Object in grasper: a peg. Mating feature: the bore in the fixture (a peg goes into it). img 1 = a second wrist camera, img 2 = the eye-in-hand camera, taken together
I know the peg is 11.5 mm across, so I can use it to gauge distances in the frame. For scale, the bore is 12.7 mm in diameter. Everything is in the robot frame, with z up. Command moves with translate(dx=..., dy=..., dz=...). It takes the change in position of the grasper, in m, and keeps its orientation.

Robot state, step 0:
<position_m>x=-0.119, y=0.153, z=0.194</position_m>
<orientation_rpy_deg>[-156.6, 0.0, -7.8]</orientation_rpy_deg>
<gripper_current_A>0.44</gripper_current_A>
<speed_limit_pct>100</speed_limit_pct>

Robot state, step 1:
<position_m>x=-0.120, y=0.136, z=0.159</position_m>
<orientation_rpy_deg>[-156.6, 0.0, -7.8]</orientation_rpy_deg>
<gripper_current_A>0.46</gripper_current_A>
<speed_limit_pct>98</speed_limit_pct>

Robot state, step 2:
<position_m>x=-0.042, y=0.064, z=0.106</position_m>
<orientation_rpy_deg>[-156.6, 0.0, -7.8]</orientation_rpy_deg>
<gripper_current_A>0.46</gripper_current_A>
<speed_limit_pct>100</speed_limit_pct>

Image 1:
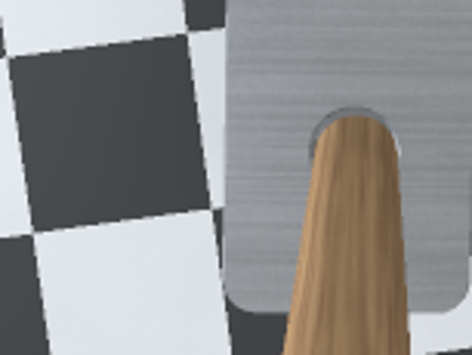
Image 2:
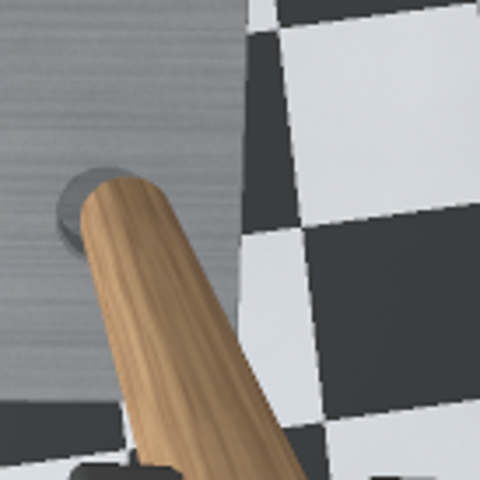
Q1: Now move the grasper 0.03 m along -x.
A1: translate(dx=-0.030, dy=0.000, dz=0.000)
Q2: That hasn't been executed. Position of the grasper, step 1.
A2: x=-0.120, y=0.136, z=0.159
